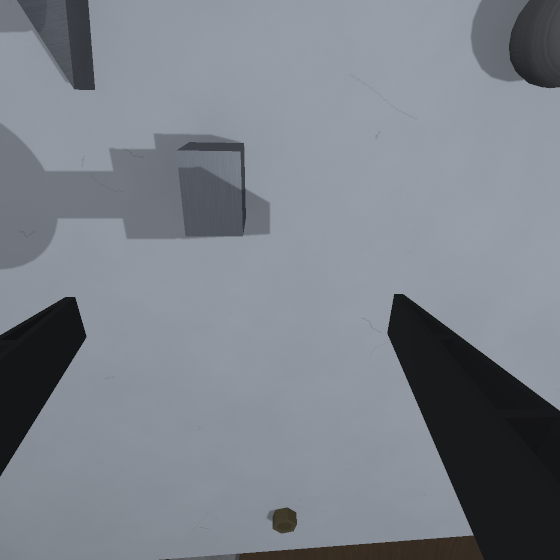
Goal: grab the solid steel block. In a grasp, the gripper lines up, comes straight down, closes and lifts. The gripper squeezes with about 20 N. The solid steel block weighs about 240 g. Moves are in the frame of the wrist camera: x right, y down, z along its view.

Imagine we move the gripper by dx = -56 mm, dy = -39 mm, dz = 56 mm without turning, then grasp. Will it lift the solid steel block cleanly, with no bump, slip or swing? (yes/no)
no
